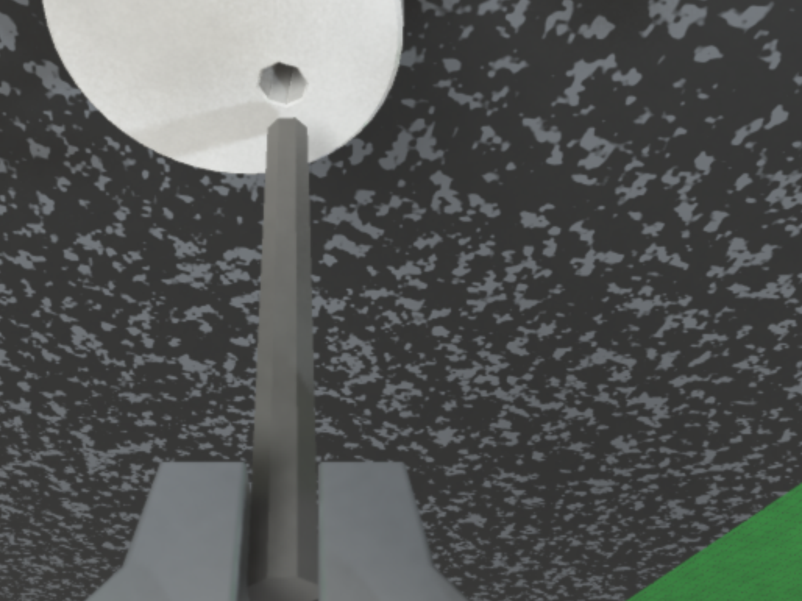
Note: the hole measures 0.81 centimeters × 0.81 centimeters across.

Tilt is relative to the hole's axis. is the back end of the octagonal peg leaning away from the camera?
no
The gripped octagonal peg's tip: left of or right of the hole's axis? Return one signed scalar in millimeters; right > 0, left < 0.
2.6
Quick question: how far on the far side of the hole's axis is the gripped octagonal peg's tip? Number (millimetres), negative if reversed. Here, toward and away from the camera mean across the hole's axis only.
4.4
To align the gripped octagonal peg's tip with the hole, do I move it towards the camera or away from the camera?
towards
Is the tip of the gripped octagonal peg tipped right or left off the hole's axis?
left
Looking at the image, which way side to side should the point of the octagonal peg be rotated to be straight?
Right
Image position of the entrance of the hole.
[282, 85]
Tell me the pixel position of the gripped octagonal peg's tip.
[287, 134]
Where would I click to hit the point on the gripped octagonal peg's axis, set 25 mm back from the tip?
[286, 225]
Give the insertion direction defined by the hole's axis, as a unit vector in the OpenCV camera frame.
[0.08, -0.74, 0.67]
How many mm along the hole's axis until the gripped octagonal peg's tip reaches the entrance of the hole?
8.0 mm
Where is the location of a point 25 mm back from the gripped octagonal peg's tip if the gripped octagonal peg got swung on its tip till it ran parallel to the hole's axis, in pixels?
[270, 233]
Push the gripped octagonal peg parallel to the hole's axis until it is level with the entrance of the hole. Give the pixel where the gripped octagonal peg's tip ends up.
[292, 108]
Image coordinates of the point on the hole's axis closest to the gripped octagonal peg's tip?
[277, 111]
